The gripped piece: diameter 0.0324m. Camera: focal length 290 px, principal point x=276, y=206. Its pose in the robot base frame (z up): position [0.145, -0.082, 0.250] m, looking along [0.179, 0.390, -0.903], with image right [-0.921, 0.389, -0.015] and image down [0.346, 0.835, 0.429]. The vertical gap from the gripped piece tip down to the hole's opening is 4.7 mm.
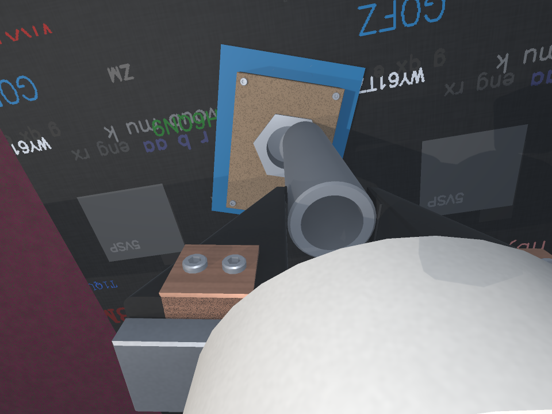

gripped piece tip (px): x=304, y=143
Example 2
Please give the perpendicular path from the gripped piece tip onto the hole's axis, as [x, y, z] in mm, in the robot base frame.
[12.7, -0.1, 0.0]
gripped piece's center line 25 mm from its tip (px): x=307, y=152
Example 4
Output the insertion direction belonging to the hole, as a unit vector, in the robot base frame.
[0.00, 0.00, -1.00]
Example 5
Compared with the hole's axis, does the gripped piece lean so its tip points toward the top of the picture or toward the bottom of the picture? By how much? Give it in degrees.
0°
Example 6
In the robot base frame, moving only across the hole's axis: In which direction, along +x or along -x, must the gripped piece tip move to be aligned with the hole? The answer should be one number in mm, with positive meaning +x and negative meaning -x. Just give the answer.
13
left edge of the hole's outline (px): x=266, y=148
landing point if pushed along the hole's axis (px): x=303, y=142
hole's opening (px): x=288, y=148
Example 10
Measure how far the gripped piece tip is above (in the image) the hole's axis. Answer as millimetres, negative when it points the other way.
5
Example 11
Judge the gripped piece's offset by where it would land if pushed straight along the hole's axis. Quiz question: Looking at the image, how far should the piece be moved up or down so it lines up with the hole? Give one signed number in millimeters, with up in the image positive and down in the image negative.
-5 mm
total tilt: 1°
